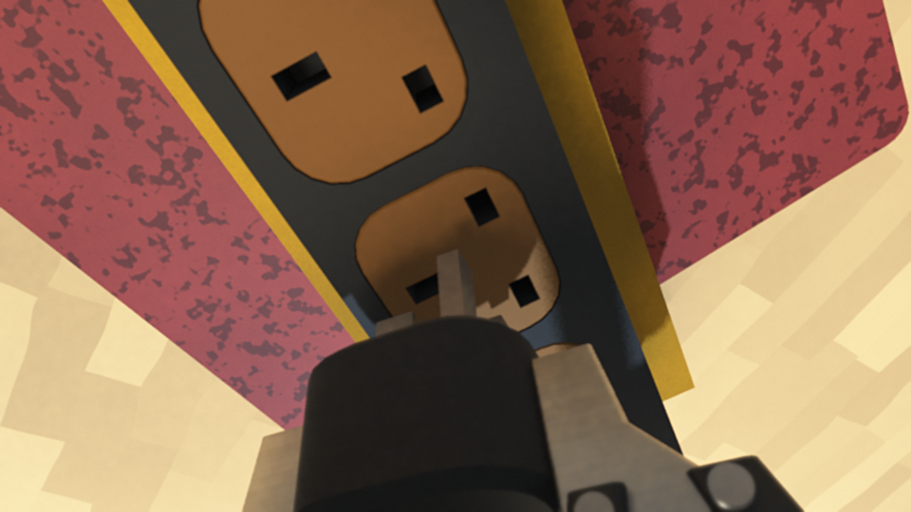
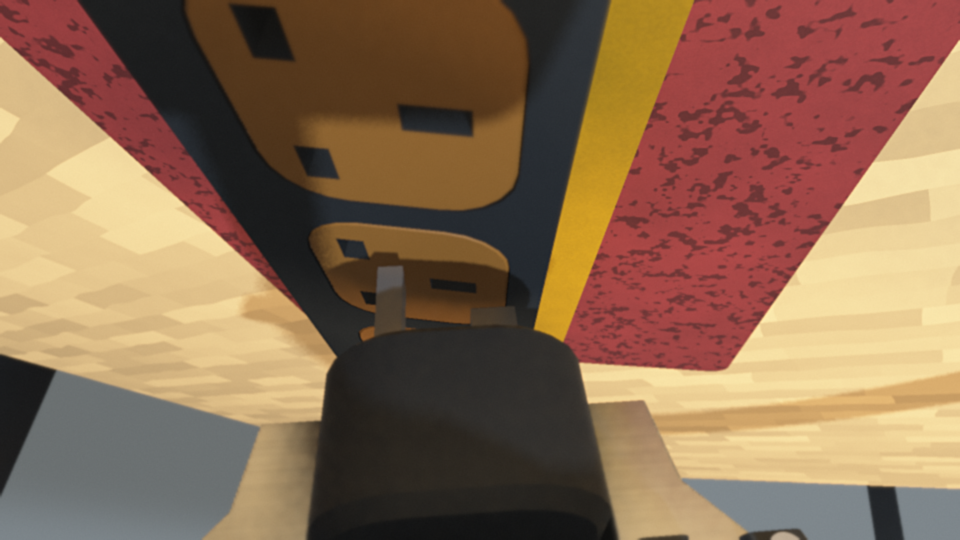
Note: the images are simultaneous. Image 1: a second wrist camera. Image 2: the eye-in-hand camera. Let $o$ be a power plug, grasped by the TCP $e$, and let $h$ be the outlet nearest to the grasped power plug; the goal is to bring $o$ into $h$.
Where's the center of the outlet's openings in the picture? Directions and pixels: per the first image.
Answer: (462, 271)
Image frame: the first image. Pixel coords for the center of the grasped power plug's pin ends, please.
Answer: (432, 309)
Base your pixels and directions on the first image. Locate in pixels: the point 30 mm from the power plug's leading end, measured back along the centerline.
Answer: (440, 458)
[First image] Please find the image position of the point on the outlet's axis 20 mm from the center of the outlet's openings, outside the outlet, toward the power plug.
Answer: (478, 328)
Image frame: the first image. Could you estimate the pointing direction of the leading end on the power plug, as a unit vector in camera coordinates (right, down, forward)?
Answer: [-0.07, -0.74, 0.67]
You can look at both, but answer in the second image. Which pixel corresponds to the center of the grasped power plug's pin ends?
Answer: (451, 314)
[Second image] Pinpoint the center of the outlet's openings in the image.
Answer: (414, 281)
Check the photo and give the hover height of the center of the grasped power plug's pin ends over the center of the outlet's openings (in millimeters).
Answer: 6.2 mm
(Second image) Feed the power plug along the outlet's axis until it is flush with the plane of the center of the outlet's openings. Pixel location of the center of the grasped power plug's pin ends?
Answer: (455, 283)
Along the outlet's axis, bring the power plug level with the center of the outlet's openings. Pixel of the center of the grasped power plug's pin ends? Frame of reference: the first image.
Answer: (429, 292)
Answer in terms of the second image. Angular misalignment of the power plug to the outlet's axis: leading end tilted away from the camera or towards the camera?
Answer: away
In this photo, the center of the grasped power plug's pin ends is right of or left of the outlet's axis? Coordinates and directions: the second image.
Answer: right
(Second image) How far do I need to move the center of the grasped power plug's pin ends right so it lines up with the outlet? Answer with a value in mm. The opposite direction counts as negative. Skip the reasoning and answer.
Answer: -7.8
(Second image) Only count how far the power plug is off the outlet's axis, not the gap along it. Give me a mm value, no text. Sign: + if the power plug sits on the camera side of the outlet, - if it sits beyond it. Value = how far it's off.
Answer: 2.2
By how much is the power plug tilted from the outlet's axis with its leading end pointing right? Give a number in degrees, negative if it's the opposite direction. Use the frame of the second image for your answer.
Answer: -8
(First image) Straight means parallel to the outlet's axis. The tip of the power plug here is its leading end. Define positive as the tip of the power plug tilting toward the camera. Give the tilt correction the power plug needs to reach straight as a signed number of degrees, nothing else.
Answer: -19
